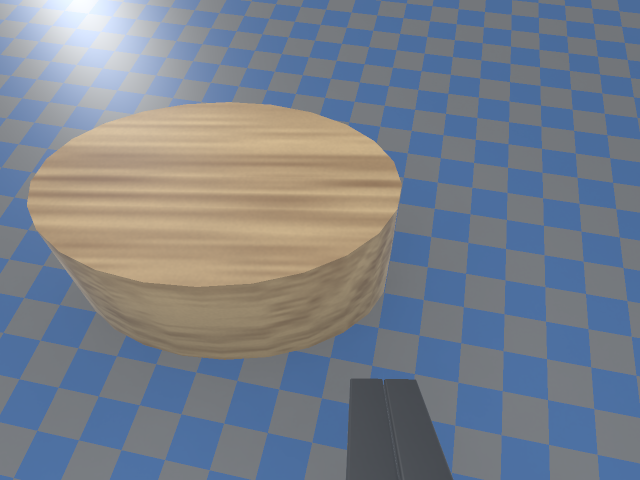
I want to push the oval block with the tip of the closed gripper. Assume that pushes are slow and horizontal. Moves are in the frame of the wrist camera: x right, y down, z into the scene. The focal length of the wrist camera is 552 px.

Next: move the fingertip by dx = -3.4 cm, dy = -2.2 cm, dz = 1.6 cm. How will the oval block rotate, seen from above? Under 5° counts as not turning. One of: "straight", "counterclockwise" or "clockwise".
clockwise
